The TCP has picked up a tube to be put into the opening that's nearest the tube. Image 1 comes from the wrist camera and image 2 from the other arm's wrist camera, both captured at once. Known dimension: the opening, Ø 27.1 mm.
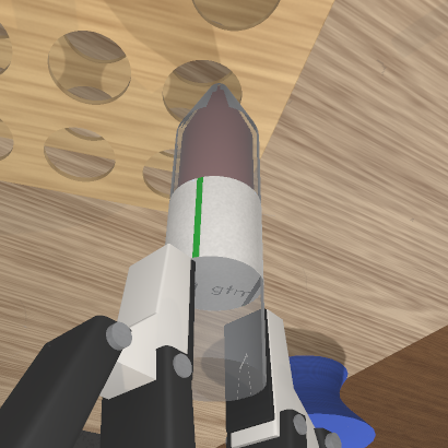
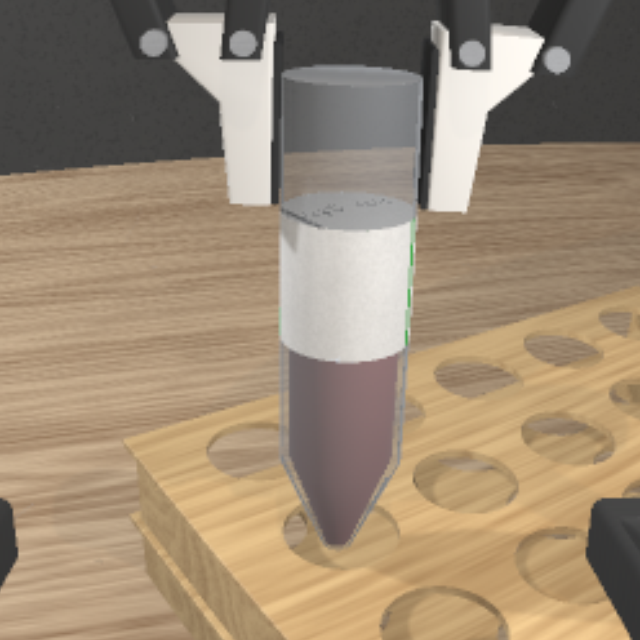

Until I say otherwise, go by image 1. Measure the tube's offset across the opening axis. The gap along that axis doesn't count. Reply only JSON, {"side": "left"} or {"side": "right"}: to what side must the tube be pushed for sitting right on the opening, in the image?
{"side": "left"}
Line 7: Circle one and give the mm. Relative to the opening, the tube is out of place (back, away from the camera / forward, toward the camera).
Forward, toward the camera, 3.2 mm
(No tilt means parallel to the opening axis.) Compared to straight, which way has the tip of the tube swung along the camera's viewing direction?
Toward the camera
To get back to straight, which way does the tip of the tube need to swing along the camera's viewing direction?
Away from the camera
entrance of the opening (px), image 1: (202, 96)
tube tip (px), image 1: (218, 91)
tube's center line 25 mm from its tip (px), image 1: (217, 143)
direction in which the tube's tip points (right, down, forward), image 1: [0.05, -0.82, 0.57]
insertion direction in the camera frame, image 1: [0.02, -0.79, 0.61]
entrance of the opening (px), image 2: (341, 530)
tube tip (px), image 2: (336, 541)
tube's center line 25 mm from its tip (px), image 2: (340, 446)
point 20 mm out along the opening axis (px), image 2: (346, 460)
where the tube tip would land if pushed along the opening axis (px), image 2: (336, 548)
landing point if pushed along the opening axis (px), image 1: (218, 87)
